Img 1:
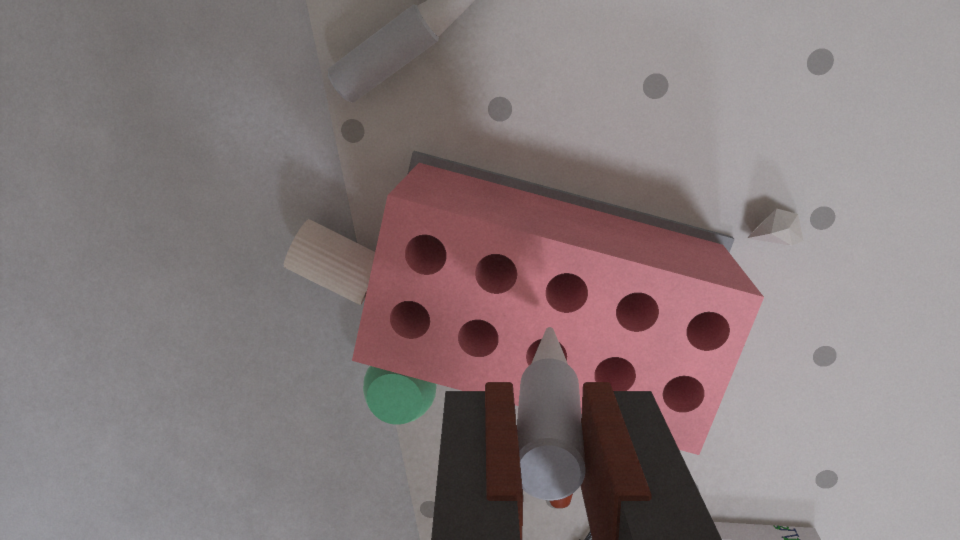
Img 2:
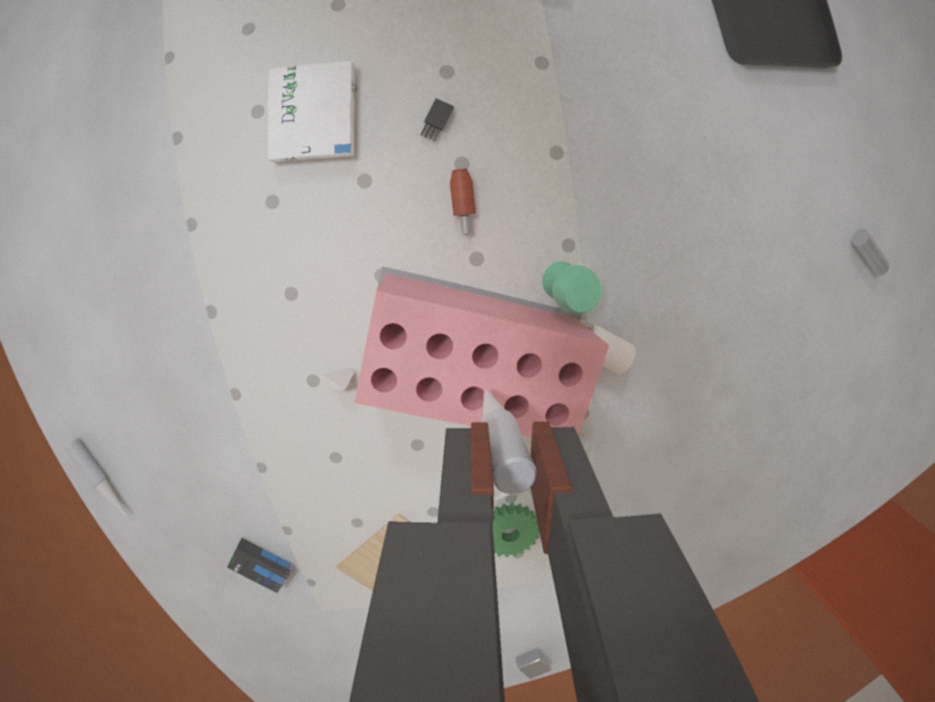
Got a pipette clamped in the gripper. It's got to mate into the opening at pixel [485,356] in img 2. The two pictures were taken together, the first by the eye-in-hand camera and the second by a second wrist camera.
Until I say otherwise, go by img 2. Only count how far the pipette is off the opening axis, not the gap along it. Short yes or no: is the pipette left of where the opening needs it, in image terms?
Yes
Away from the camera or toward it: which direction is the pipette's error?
Away from the camera.
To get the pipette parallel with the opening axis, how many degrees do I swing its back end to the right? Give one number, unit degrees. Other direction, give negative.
0.0
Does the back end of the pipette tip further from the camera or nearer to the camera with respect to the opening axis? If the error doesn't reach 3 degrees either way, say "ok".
ok
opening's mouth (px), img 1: (546, 357)
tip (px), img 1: (549, 330)
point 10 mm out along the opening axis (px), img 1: (546, 371)
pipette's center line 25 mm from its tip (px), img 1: (549, 369)
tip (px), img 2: (486, 392)
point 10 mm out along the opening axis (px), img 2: (488, 363)
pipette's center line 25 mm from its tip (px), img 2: (494, 416)
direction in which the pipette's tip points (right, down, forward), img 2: [-0.09, -0.30, 0.95]
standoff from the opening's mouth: 11 mm
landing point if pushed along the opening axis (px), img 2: (483, 383)
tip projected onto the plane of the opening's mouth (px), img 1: (549, 316)
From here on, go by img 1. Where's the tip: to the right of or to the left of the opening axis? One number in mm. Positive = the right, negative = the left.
1
